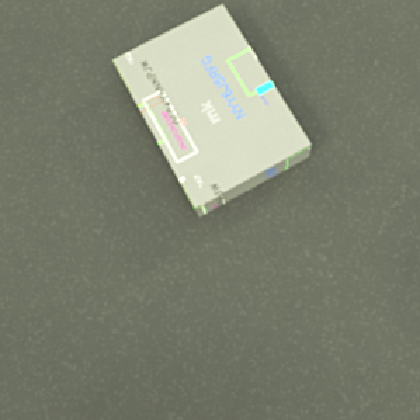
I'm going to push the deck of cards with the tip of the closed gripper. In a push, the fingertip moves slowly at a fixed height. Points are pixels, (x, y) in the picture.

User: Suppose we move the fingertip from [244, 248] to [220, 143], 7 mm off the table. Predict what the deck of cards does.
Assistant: It slides along with almost no turn.
